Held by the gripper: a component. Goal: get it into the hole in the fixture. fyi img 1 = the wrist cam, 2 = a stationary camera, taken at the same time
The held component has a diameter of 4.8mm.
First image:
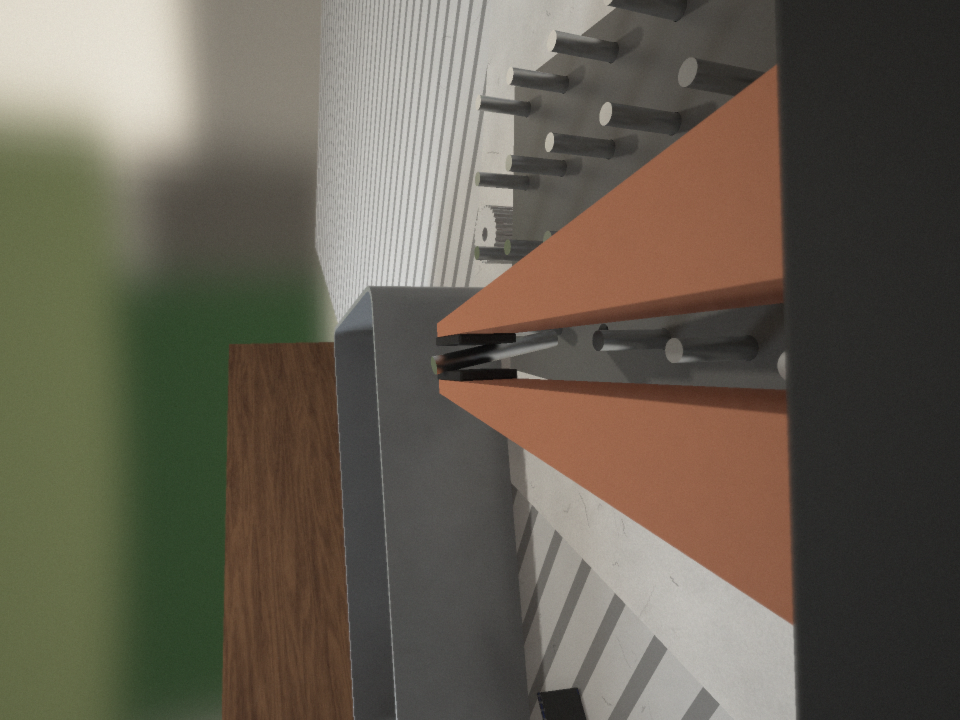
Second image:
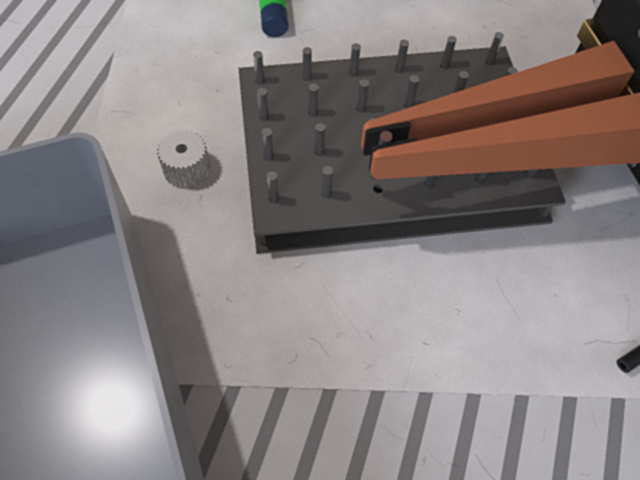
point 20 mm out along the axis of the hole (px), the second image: (383, 163)
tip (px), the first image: (553, 337)
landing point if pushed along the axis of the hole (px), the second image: (371, 192)
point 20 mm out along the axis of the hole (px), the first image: (540, 333)
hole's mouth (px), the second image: (378, 188)
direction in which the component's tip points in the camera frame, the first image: [0.92, -0.22, 0.34]
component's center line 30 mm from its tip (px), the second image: (384, 143)
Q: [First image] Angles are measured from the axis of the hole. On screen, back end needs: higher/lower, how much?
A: Higher, 10°
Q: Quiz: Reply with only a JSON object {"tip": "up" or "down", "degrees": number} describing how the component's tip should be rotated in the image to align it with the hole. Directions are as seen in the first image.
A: {"tip": "down", "degrees": 10}
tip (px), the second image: (374, 174)
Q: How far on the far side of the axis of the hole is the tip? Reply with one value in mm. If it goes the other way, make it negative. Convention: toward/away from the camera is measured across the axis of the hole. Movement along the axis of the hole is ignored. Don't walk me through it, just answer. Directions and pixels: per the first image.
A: 4
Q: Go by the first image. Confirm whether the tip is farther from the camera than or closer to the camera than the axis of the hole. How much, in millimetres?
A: farther, 4 mm
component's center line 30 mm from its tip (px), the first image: (454, 361)
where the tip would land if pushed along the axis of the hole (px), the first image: (595, 337)
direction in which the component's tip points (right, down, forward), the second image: [-0.04, 0.32, 0.95]
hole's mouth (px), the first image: (603, 332)
